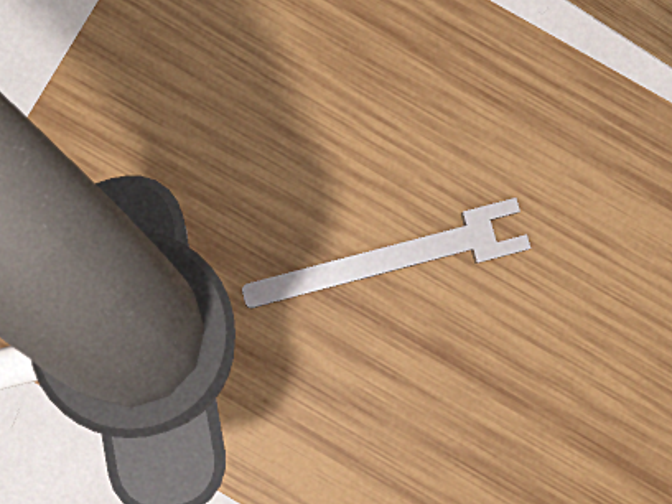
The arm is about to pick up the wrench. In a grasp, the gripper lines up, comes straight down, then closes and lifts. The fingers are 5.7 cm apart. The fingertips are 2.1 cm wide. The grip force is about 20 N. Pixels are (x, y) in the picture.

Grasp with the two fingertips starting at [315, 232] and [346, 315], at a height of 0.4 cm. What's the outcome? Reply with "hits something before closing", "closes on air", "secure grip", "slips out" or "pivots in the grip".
secure grip
